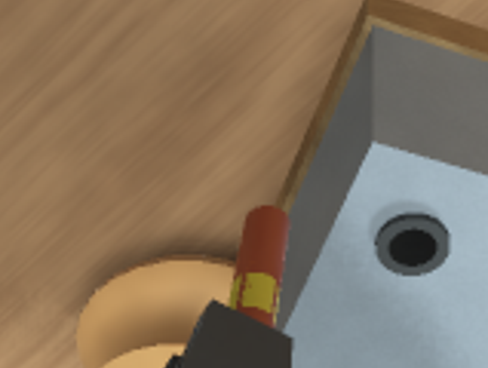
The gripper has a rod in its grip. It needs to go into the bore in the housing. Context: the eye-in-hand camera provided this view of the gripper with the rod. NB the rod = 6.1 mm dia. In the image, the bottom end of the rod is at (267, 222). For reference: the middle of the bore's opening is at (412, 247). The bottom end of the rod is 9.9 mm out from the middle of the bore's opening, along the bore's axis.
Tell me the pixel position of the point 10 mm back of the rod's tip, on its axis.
(258, 274)
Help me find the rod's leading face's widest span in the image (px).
45
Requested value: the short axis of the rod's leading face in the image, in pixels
34
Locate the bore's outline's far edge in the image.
(411, 266)
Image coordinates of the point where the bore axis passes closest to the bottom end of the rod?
(415, 294)
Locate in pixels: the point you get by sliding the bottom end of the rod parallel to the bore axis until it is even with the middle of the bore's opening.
(273, 177)
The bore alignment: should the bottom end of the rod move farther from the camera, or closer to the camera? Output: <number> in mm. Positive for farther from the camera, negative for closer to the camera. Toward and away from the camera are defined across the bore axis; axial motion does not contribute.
13.1
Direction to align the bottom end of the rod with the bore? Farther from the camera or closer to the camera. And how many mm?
13.1 mm farther
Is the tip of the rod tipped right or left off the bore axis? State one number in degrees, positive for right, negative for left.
2
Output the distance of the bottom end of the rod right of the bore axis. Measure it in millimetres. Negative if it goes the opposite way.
-21.0
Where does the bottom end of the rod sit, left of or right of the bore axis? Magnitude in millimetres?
21.0 mm left
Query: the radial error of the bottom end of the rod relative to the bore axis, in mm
24.8
